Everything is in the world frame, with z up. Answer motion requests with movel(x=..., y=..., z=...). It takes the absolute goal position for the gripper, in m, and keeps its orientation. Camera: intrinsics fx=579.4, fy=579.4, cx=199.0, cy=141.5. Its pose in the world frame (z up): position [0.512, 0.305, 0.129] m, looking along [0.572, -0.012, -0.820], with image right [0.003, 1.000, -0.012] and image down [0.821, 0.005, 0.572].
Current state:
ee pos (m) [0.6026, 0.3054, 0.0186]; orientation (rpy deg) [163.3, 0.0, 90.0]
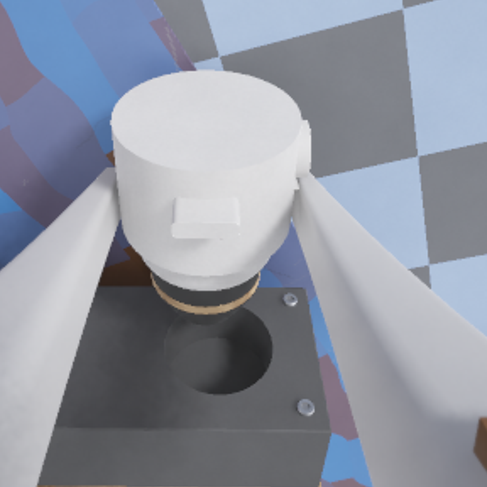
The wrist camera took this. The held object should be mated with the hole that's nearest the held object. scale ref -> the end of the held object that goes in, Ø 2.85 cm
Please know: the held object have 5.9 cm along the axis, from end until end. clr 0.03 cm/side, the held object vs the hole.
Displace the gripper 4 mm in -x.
movel(x=0.5986, y=0.3054, z=0.0186)
